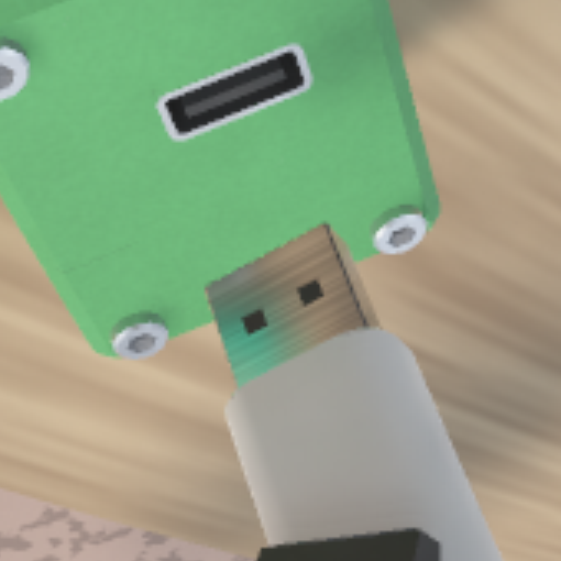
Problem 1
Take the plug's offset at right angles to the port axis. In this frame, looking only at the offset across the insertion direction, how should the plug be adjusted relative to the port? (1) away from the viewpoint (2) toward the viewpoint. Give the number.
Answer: 2

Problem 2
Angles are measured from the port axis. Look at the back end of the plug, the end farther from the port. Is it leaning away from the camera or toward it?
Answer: Away

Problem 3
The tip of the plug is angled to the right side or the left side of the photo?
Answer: It is angled to the right side.

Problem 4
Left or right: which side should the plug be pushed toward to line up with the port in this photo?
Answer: right

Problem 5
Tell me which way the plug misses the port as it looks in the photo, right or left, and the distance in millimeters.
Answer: Left, 2.9 millimeters

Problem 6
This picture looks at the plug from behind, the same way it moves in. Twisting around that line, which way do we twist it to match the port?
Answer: Clockwise.

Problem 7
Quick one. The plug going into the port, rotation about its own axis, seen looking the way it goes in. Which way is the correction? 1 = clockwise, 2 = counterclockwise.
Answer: 1
